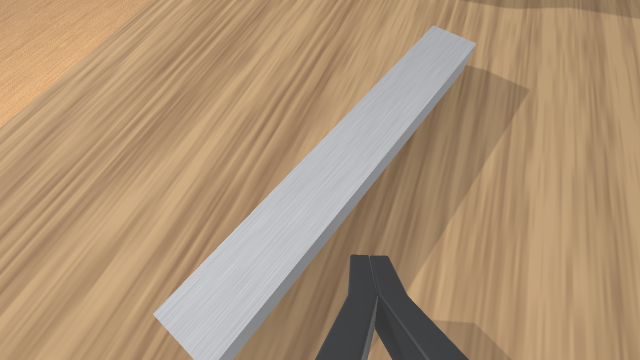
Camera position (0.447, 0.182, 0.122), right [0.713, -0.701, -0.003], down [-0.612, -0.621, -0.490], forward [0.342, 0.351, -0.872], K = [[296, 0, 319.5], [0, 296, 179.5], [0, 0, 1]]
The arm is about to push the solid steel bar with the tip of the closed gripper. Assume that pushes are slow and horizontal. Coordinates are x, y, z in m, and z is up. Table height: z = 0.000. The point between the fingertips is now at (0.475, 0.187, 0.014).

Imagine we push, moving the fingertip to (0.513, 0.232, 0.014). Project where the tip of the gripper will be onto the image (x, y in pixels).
(347, 138)

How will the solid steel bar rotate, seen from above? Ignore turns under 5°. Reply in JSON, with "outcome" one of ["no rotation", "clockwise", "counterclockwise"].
{"outcome": "clockwise"}

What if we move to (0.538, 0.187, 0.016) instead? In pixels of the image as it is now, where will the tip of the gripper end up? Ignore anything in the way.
(465, 164)

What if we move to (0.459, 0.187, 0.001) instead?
(335, 310)

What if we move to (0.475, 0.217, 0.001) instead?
(310, 227)
